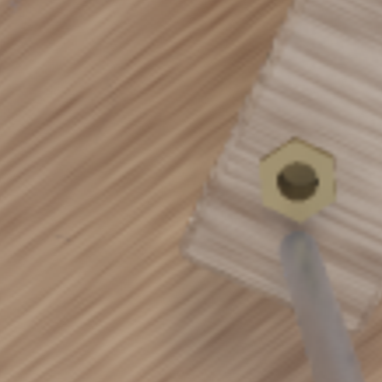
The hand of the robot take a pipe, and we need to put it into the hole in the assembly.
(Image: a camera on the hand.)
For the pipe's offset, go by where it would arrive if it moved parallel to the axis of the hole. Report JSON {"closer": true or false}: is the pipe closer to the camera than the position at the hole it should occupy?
{"closer": false}
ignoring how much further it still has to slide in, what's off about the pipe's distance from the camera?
it's too far
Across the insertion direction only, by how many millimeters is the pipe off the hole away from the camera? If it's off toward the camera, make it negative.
+12.2 mm
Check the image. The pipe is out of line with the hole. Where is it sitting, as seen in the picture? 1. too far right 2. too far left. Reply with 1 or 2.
1
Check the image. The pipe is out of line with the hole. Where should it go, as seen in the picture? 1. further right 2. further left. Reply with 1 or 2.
2
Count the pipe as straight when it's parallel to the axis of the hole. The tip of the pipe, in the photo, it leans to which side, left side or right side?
left
